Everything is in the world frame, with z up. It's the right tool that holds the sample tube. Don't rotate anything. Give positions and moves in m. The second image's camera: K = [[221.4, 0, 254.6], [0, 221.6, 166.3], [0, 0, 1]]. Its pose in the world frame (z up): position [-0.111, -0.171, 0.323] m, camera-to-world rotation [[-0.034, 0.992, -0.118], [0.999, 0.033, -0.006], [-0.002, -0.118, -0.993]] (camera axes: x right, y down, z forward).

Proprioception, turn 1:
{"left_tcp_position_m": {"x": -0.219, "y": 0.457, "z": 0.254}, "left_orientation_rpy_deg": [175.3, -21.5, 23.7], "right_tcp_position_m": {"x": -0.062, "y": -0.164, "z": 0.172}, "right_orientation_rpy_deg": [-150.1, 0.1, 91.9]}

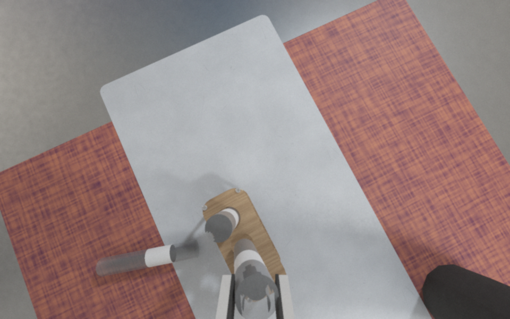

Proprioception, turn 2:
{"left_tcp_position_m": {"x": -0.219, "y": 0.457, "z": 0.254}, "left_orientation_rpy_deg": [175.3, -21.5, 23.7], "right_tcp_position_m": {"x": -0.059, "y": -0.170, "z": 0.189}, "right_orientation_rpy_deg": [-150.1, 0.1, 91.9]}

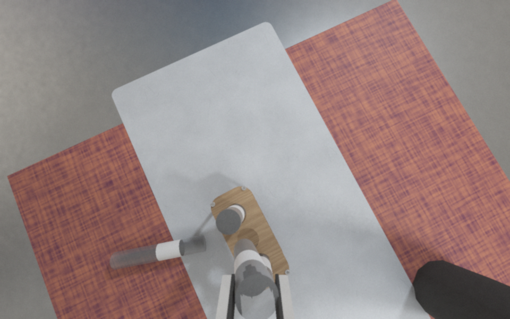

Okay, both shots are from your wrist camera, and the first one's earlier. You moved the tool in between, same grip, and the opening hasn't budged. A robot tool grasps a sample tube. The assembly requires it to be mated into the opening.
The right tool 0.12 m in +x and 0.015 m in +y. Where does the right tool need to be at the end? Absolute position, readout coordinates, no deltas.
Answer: {"x": 0.061, "y": -0.155, "z": 0.189}
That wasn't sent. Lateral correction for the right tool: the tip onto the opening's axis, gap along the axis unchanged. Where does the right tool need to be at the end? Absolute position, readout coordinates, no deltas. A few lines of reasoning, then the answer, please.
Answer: Now at {"x": -0.059, "y": -0.170, "z": 0.189}
Move by {"x": -0.005, "y": 0.003, "z": 0.000}
x: -0.059 - 0.005 = -0.064
y: -0.170 + 0.003 = -0.167
z: 0.189 + 0.000 = 0.189
=> {"x": -0.064, "y": -0.167, "z": 0.189}
